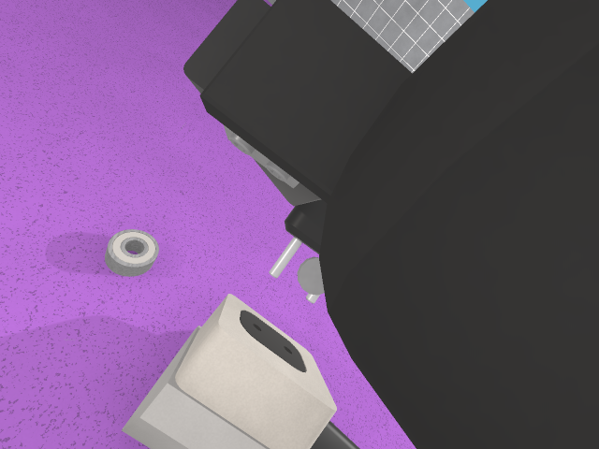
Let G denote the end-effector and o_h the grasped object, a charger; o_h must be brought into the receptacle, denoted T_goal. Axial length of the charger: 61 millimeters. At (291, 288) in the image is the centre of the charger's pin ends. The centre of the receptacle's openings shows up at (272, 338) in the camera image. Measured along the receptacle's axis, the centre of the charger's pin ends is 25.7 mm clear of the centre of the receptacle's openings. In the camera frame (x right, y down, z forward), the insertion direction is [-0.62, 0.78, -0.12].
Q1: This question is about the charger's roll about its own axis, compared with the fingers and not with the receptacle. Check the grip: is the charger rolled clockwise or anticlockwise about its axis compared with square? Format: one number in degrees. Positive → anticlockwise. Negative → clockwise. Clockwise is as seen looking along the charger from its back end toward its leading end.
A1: 0
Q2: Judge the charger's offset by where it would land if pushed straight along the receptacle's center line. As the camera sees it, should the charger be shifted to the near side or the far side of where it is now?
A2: the far side
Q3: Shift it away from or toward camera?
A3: Away
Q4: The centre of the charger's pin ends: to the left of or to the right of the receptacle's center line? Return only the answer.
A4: Left
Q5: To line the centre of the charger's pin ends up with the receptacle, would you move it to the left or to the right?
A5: Right
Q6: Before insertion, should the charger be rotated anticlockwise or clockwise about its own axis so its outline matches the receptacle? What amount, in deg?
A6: 0°
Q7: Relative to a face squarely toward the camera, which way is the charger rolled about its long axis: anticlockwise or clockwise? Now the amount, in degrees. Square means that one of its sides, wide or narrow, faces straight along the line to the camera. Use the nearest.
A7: 14° anticlockwise
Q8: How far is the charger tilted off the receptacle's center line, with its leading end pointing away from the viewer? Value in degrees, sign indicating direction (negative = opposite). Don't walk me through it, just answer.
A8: 2
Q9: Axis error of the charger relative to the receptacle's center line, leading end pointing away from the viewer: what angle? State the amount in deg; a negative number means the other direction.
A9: 2
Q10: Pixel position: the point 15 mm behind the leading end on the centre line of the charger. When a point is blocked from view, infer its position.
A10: (311, 258)
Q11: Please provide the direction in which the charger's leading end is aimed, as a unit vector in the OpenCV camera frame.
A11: [-0.58, 0.81, -0.10]
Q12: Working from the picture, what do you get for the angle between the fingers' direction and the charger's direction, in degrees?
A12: 90
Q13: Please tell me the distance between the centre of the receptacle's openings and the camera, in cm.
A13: 13.9 cm
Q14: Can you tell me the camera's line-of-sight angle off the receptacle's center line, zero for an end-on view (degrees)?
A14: 75
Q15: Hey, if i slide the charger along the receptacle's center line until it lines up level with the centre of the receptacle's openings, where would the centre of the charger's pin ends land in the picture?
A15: (251, 340)
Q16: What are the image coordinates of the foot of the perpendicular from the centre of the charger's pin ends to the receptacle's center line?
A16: (305, 295)
